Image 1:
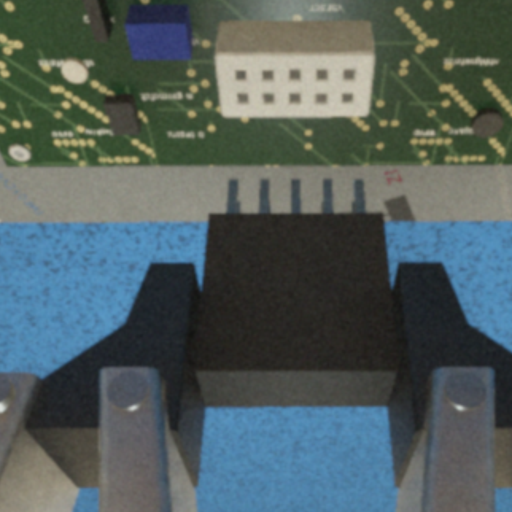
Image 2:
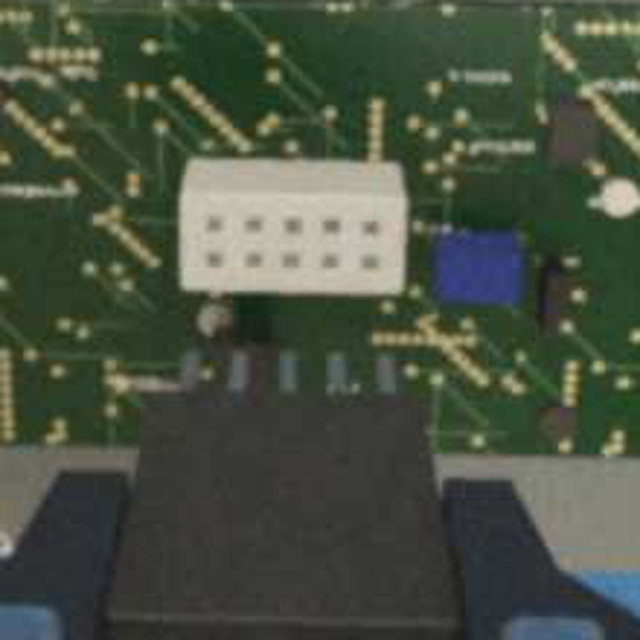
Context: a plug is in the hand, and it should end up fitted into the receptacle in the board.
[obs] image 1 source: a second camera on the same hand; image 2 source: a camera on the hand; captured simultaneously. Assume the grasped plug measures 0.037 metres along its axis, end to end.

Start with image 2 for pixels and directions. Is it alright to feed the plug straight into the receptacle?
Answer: Yes. It's lined up and straight, so guide it straight in.
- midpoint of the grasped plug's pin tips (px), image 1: (296, 193)
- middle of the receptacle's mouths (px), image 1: (295, 87)
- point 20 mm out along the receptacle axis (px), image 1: (295, 160)
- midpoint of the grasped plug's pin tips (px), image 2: (288, 379)
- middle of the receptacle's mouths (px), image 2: (292, 245)
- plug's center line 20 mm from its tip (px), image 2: (284, 517)
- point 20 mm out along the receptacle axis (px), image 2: (290, 334)
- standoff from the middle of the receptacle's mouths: 28.1 mm
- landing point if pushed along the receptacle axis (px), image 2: (291, 246)
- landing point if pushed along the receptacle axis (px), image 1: (295, 86)
